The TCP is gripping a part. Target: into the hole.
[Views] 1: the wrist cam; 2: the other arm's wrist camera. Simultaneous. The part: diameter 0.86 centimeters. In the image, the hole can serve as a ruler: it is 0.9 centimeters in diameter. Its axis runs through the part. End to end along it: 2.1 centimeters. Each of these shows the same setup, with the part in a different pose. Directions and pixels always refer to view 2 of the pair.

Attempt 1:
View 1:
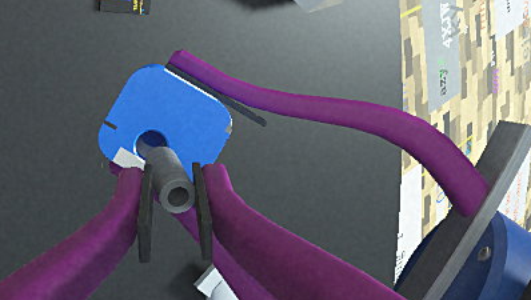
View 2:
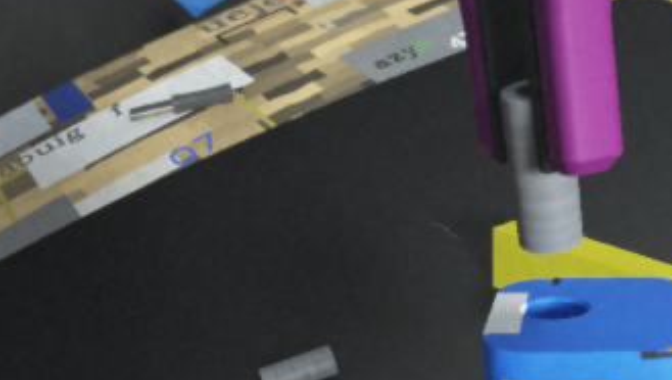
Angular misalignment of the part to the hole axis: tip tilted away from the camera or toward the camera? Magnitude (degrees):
Away, 15 degrees
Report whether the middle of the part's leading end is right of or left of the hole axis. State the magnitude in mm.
0 mm
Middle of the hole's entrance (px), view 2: (555, 307)
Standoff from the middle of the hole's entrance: 11 mm

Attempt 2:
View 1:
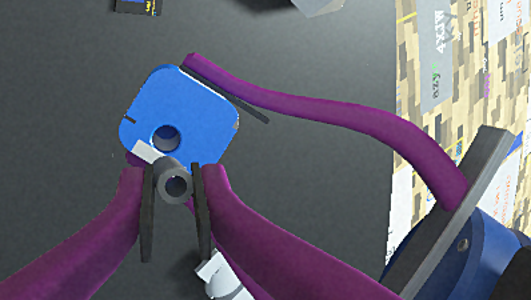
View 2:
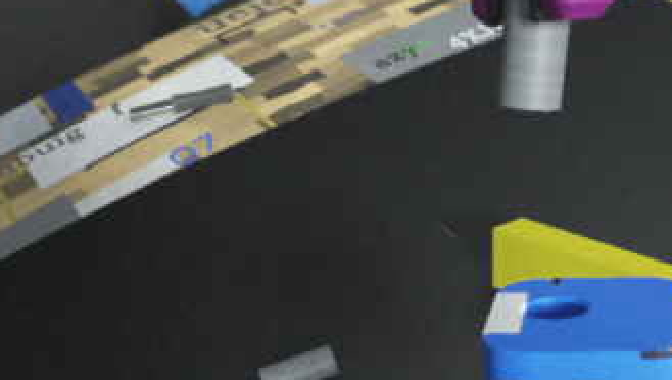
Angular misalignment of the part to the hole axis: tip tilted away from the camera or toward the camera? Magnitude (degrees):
Away, 3 degrees
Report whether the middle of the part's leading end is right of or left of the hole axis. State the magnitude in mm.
Left, 3 mm
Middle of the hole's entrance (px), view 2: (555, 307)
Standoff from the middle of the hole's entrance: 28 mm

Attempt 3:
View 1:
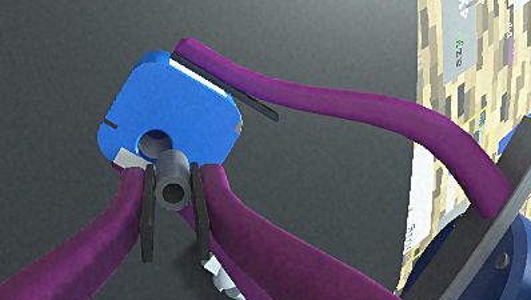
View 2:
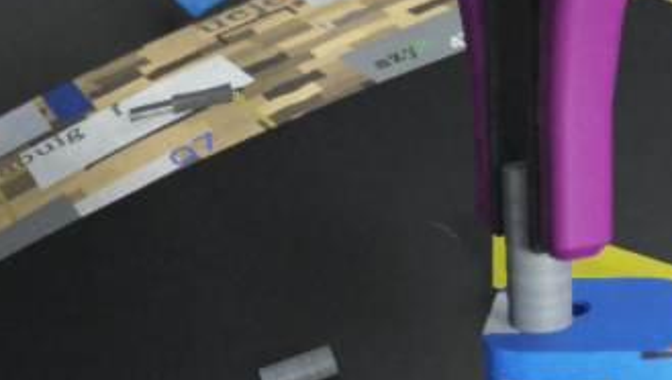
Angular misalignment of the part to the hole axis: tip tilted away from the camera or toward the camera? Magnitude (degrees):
Away, 1 degree
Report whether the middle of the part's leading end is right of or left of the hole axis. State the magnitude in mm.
Left, 2 mm
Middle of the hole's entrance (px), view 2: (555, 307)
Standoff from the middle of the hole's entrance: 0 mm
